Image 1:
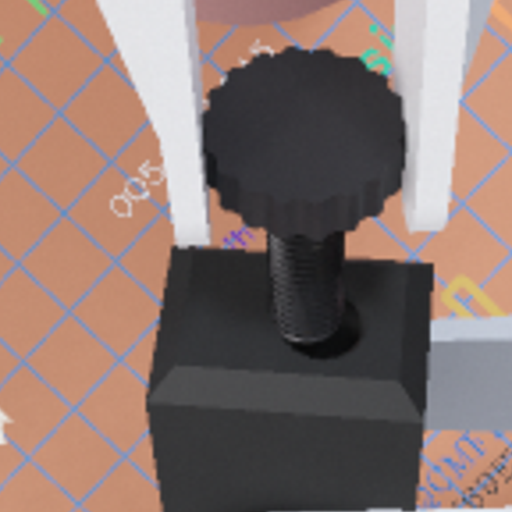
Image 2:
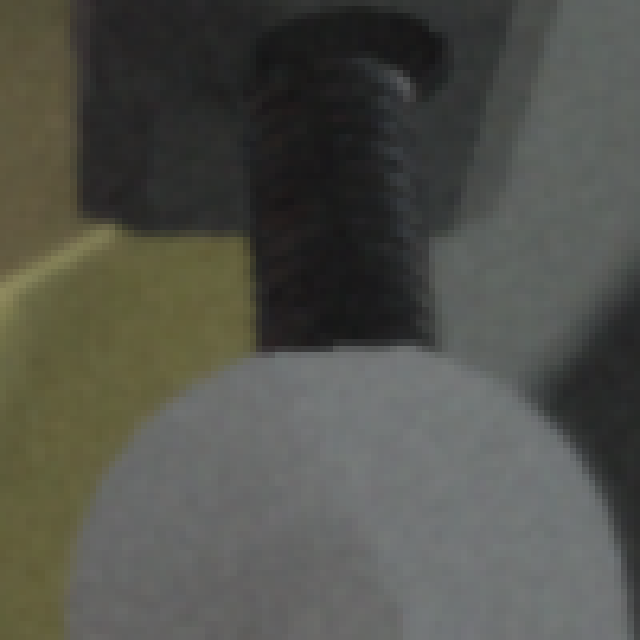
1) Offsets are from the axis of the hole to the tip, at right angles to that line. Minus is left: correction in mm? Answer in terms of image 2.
0.8 mm
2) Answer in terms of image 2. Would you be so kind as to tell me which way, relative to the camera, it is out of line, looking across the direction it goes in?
Away from the camera
